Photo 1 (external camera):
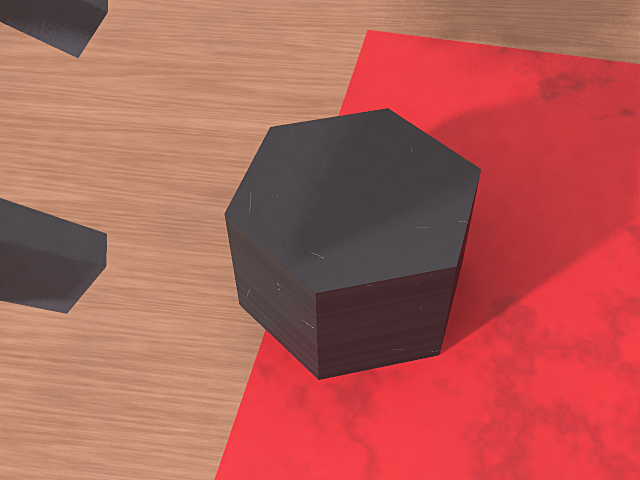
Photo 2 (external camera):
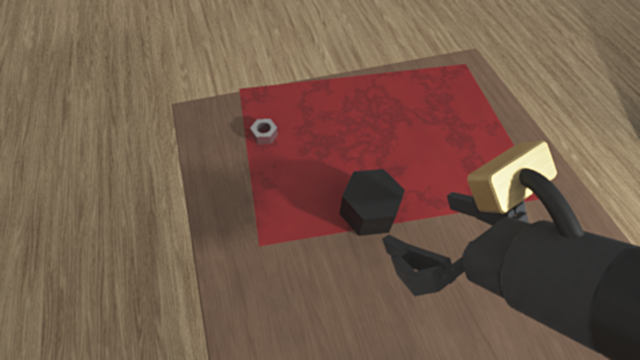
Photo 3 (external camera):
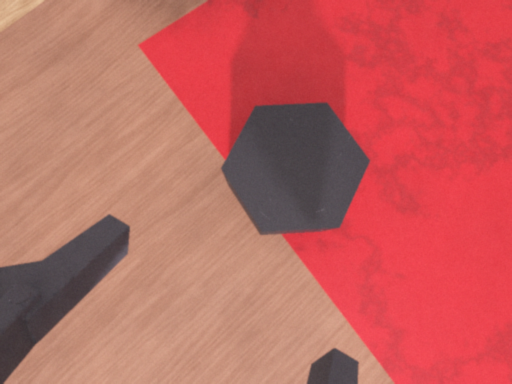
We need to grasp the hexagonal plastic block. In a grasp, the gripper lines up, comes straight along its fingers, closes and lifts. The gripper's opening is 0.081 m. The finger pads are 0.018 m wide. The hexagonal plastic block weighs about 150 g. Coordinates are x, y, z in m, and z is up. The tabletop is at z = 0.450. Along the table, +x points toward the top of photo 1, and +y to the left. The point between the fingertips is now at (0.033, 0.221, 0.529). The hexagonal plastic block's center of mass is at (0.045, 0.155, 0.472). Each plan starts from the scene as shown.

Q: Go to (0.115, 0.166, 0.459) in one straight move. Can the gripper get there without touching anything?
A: No.

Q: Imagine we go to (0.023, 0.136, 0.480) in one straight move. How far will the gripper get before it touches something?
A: About 0.059 m

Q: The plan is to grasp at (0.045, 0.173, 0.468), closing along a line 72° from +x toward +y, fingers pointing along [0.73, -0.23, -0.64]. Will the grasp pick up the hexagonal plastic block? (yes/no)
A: no

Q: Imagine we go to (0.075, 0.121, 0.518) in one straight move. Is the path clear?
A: Yes.

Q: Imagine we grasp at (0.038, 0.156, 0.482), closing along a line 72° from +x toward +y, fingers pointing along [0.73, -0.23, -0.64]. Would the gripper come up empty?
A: No

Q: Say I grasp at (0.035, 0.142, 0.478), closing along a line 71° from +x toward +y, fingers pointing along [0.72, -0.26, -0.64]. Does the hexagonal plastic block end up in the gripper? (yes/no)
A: no

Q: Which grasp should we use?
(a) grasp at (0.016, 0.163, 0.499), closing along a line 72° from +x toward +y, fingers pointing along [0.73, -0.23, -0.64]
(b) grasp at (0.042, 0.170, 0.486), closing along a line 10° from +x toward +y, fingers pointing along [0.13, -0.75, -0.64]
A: (b)

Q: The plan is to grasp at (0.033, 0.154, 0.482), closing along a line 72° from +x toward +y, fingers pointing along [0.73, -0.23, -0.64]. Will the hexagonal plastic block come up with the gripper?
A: Yes

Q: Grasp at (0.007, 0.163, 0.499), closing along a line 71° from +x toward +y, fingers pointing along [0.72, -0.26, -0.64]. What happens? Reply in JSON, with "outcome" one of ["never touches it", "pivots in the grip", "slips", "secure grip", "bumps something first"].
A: {"outcome": "never touches it"}

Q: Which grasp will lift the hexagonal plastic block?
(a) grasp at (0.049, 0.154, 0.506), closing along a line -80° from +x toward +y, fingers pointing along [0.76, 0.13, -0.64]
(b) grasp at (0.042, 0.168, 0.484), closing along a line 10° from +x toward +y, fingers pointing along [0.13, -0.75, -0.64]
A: (b)

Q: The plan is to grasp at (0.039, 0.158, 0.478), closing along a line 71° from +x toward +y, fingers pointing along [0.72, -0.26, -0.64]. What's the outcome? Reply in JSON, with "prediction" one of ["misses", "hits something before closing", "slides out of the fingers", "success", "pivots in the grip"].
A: {"prediction": "success"}

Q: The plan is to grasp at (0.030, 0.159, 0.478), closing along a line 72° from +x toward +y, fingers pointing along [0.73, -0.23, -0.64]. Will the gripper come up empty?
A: No
